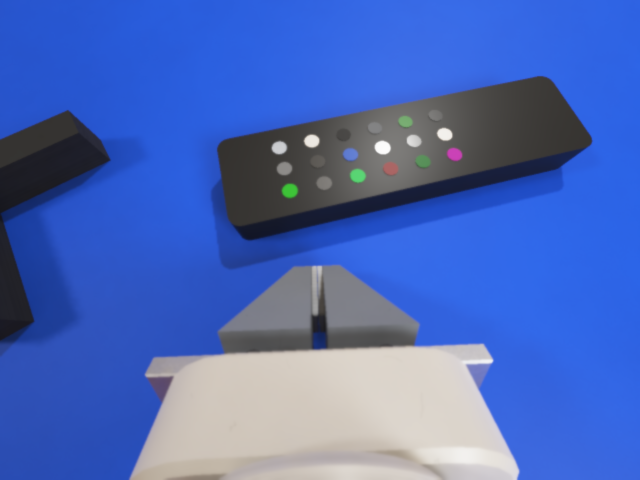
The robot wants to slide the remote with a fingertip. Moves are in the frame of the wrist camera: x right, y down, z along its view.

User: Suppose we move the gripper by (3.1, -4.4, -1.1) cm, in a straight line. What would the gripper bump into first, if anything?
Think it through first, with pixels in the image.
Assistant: Path of the gripper's tip: (317, 274) to (393, 166)
Height above the table: 1.1 cm to 3.6 cm
Nothing is in the way.
Answer: Nothing
